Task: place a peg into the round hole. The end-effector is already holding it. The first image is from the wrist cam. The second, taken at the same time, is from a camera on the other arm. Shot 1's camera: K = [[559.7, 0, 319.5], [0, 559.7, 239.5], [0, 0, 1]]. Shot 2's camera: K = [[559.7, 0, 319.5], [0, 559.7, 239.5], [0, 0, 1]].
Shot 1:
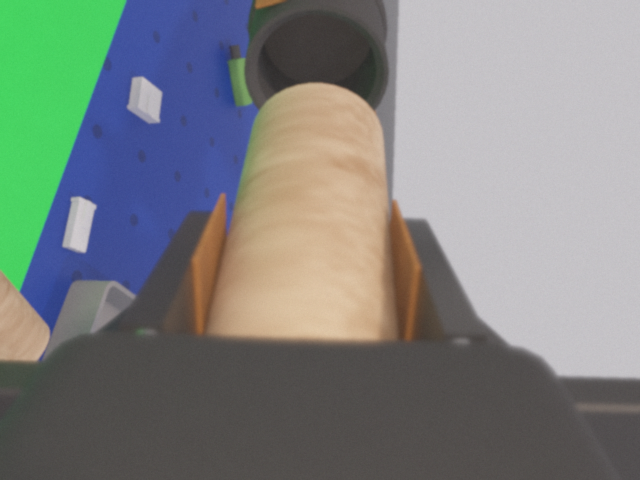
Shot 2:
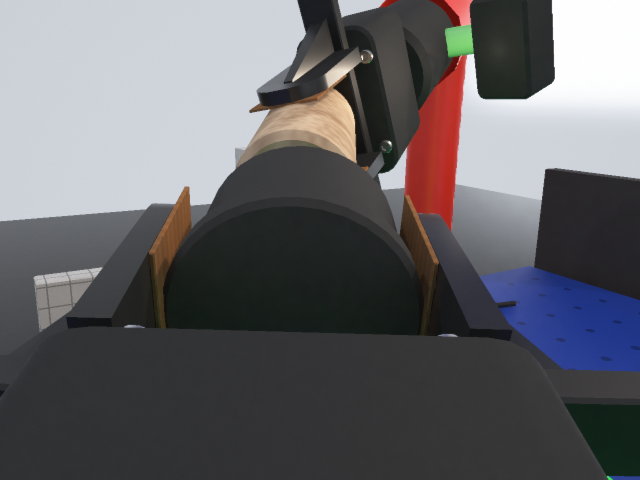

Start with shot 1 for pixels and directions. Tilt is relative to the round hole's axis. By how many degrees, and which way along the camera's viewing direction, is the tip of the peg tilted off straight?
1.8° away from the camera

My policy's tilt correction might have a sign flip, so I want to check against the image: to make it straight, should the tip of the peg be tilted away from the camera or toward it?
The tip should be tilted toward the camera.

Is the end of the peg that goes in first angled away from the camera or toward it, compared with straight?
away

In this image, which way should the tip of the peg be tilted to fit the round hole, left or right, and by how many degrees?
Left, 1.7 degrees

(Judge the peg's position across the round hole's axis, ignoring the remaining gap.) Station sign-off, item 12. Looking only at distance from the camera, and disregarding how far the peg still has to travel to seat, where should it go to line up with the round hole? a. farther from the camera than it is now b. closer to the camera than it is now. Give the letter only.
b

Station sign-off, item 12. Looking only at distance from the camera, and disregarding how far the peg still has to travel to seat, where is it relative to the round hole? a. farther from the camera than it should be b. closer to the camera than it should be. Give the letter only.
a
